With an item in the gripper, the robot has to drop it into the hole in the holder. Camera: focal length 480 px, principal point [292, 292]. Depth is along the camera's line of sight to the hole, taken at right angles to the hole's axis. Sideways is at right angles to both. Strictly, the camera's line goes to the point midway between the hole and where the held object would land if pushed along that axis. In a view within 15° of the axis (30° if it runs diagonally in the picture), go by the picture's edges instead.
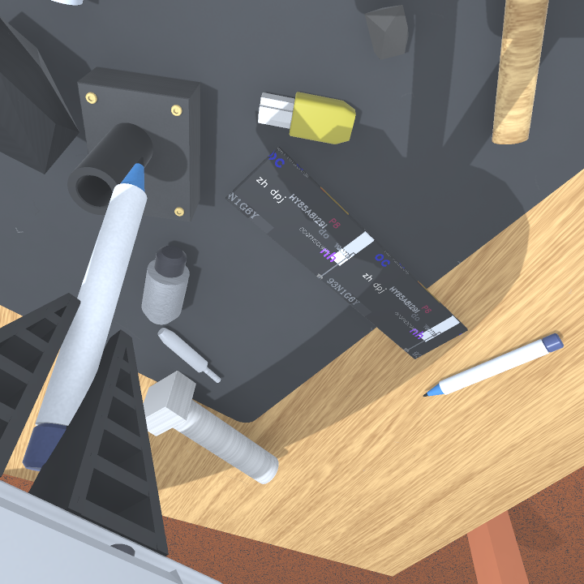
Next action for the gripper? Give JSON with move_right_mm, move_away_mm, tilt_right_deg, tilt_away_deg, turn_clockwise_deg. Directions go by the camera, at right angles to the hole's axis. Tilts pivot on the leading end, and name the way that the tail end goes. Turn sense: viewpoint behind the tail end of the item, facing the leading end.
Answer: {"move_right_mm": -5.8, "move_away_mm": 33.1, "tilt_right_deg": -13, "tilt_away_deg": -17, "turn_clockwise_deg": 0}
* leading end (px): [141, 157]
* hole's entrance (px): [94, 191]
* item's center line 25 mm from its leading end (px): [122, 219]
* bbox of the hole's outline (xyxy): [76, 175, 112, 207]
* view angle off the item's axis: 50°
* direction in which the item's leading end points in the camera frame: [0.08, -0.87, 0.48]
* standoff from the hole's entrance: 14.2 mm
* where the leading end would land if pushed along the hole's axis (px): [153, 140]
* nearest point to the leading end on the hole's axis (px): [79, 211]
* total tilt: 21°
